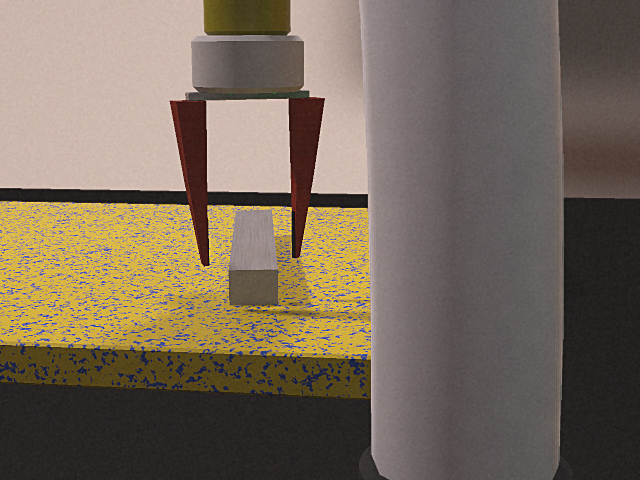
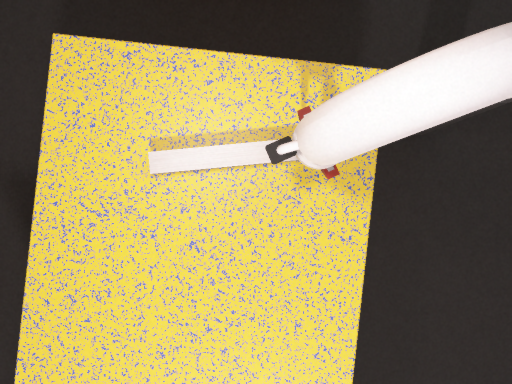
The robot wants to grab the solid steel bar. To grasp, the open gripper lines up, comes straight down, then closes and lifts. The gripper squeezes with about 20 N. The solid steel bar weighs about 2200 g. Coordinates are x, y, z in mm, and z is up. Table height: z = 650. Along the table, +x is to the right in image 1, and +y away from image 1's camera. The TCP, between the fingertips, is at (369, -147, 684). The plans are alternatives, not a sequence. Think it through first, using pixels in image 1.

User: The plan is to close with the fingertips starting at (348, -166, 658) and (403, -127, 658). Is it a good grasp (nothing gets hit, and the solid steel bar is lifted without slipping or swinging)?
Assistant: Open fingertips: (221, 300) and (296, 288)
Their height above the table: 8 mm
Way in: clear.
The fingers overlap it by 20 mm from their tips.
They meet a corner or a slope.
That's too steep for friction to hold.
Answer: No.

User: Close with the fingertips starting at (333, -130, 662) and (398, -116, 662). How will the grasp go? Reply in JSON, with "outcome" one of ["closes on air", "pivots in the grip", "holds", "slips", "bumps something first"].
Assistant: Open fingertips: (207, 283) and (291, 279)
Their height above the table: 12 mm
Way in: clear.
The fingers overlap it by 15 mm from their tips.
Width at the pads: 38 mm
Once gripped, the pads press on it about 10° from head-on.
Weight: about 2200 g
Center of mass: (253, 250), 112 mm horizontally from the middle of where it's gripped
That's more twist than the pads can resist.
Answer: {"outcome": "pivots in the grip"}
